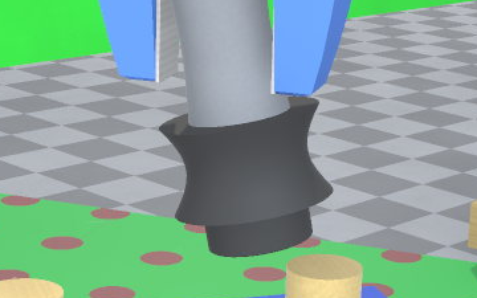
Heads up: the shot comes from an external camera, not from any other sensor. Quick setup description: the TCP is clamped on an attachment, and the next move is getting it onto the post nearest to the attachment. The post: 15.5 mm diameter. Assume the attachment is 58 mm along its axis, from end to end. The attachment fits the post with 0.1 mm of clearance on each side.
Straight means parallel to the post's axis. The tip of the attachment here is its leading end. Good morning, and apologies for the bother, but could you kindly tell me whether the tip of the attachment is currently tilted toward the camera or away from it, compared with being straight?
Toward
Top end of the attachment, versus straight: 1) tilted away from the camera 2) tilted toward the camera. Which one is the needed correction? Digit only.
2
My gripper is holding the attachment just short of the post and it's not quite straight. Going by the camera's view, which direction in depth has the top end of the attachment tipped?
Away from the camera
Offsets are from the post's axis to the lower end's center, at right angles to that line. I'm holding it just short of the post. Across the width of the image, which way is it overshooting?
To the left.
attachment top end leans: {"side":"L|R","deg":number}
{"side":"L","deg":12}
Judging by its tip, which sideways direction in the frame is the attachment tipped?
Right
